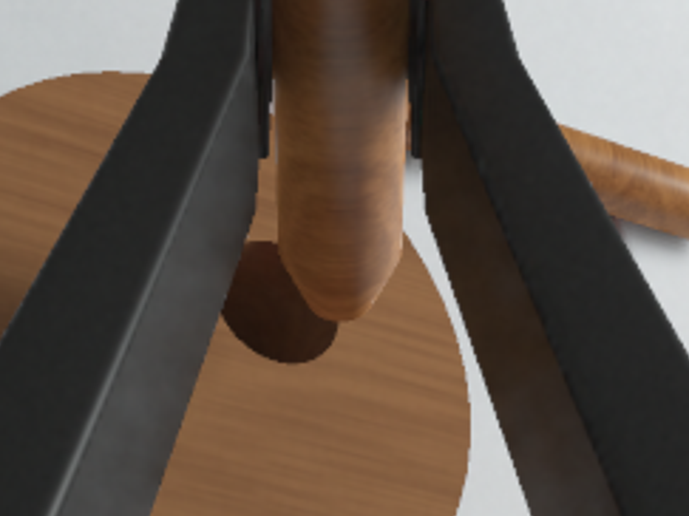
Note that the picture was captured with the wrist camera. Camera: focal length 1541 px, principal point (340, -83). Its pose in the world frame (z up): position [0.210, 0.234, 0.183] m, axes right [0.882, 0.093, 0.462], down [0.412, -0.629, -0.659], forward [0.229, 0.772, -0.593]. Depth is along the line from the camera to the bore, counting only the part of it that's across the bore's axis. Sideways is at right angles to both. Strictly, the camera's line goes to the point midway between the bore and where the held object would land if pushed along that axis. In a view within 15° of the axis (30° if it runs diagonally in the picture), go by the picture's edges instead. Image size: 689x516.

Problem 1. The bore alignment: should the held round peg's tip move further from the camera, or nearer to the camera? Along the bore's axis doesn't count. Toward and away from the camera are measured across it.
Further
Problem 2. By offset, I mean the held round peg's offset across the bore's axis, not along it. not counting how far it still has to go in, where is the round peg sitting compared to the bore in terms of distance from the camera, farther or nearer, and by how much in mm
nearer, 3.7 mm
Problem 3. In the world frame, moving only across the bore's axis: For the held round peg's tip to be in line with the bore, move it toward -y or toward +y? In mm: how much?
+y, 5.4 mm
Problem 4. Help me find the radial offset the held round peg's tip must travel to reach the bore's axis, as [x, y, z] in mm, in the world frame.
[-2.6, 5.4, 0.0]
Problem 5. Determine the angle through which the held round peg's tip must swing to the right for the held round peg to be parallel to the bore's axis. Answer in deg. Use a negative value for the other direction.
-27
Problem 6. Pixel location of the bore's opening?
(277, 300)
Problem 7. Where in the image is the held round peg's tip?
(340, 294)
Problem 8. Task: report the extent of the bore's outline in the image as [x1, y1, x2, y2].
[214, 240, 338, 363]
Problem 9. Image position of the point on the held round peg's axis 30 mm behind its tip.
(340, 84)
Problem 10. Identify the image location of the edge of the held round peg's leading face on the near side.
(323, 318)
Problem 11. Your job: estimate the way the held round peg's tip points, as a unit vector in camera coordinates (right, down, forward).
[0.00, 0.81, 0.58]
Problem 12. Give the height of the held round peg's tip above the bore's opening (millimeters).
11.7 mm
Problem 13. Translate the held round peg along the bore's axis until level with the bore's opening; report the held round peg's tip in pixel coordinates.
(291, 348)
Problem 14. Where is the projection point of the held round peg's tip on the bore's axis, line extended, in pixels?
(324, 245)
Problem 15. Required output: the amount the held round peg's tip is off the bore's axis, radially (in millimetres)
6.0 mm
